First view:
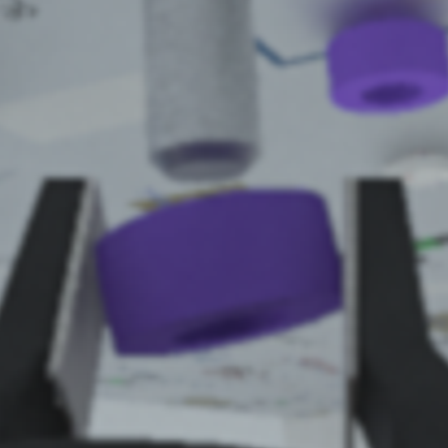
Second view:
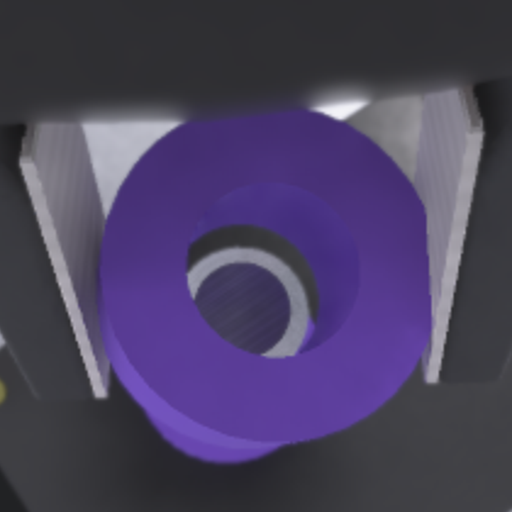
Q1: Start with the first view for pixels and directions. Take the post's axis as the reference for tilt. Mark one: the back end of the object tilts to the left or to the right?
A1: right

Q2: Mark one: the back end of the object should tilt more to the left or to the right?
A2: left

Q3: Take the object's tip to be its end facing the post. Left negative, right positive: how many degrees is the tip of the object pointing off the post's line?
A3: -8.6°
